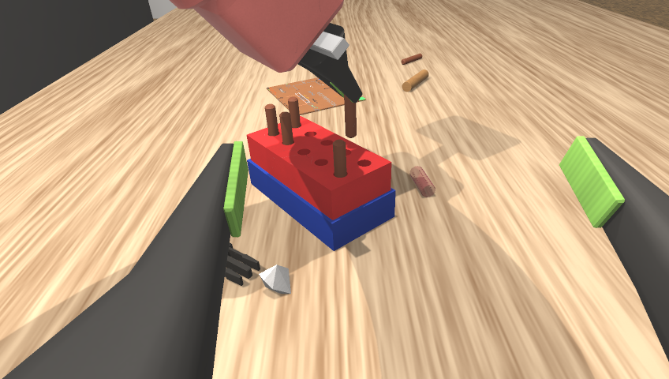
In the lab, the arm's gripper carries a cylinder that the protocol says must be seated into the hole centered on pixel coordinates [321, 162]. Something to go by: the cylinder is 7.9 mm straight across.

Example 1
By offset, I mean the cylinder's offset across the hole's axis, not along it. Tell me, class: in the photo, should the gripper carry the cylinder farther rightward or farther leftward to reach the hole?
It should carry it farther leftward.

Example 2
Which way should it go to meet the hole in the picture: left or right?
Left

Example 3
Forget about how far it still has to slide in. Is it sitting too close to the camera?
No

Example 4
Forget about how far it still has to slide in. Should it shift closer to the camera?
Yes

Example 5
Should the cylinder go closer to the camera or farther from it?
Closer
